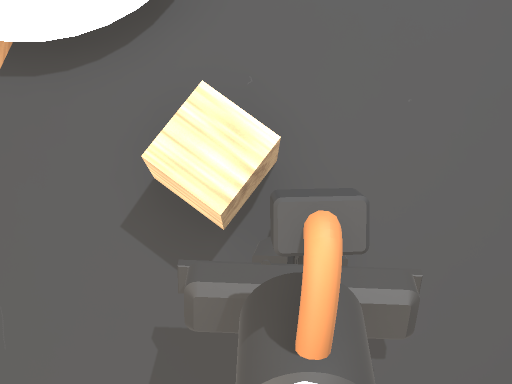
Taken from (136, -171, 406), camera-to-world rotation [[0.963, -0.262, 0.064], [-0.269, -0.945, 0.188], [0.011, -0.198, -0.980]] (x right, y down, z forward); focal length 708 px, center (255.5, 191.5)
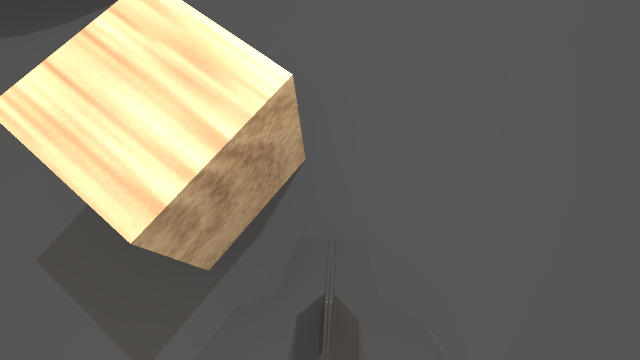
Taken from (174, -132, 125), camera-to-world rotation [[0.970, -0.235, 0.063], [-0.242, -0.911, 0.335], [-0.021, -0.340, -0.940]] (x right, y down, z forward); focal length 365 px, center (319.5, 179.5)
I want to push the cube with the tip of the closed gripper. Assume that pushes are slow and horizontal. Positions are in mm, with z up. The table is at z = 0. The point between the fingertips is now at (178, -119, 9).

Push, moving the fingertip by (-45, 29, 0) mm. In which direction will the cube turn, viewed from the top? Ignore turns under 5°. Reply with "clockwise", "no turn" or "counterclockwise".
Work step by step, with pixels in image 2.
The push goes from (330, 266) to (176, 212).
In image 2, it goes mostly left.
The center of mass is at (181, 139). Projected to the push's height, it's at (199, 160).
The push's line passes below the center of mass.
Pushing left, below the center of mass, turns it clockwise.
Answer: clockwise

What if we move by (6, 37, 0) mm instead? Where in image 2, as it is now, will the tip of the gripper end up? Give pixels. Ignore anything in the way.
(320, 155)
